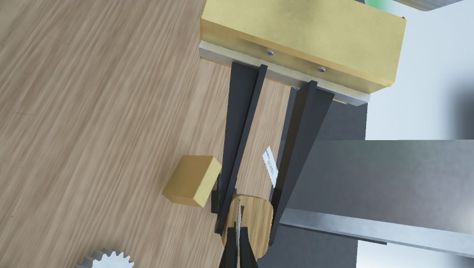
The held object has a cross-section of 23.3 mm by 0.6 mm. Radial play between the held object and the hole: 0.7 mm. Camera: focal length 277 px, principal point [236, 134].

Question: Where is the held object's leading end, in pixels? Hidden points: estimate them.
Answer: [237, 217]
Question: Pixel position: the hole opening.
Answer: [238, 226]
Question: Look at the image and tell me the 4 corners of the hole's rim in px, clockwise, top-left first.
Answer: [241, 205], [244, 206], [236, 247], [233, 247]
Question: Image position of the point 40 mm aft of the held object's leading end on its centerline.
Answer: [238, 237]
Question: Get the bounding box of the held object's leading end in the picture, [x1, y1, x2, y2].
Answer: [235, 198, 239, 237]
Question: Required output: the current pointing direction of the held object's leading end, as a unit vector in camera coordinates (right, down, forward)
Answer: [0.00, 0.07, 1.00]
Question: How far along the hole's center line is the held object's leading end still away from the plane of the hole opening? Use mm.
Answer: Hard to tell from nearly end-on: about 0 to 7 mm. A side view would help.
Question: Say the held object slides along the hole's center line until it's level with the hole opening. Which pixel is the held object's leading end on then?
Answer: [237, 217]
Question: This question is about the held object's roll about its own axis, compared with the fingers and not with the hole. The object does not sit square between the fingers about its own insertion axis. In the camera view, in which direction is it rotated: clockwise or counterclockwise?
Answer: Clockwise
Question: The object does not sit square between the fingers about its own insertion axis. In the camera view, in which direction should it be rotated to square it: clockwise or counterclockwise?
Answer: Counterclockwise
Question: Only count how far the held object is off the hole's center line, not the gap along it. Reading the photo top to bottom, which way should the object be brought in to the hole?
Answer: Toward the bottom
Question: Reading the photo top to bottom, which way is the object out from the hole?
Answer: Toward the top
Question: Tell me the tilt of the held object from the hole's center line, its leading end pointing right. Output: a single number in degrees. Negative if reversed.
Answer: 8
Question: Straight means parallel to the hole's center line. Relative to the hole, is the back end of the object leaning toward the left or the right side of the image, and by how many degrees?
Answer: Toward the left side, 8 degrees
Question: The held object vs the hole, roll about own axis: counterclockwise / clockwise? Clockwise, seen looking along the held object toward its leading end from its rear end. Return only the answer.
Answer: counterclockwise
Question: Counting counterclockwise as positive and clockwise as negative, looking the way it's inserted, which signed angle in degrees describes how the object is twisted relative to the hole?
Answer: 7°
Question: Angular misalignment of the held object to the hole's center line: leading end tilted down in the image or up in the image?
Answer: up
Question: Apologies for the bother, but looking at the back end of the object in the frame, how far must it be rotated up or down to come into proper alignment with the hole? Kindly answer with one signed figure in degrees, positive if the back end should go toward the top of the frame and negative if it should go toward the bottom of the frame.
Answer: +4°
